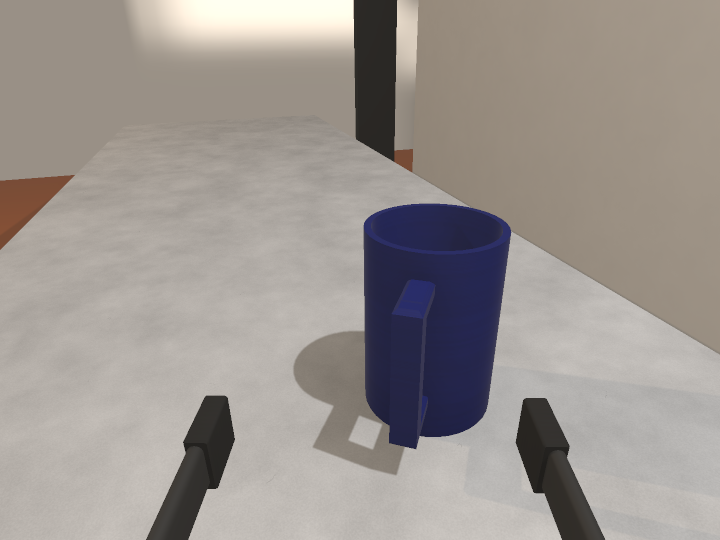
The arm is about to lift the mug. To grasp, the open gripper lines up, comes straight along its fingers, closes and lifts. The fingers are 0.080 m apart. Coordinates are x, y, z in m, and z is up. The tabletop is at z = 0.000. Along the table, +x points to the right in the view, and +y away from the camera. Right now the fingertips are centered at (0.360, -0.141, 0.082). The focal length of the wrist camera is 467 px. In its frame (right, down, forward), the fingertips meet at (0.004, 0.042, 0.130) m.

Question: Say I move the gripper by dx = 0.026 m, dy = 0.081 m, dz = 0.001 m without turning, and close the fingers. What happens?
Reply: It's held firmly, and lifts cleanly.

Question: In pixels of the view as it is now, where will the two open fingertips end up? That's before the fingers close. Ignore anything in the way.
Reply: (337, 283) and (523, 283)

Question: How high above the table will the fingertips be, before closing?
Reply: 0.083 m
